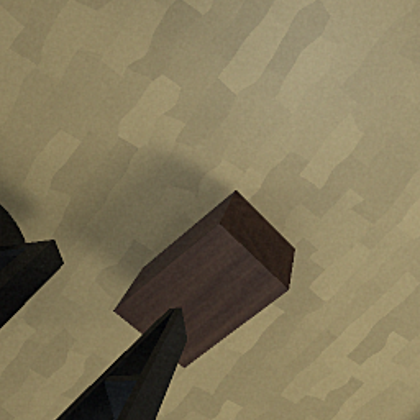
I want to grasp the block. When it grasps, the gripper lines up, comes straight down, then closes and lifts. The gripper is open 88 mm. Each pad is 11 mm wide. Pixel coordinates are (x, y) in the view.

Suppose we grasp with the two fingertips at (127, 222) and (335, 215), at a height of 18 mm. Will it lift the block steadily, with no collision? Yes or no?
No
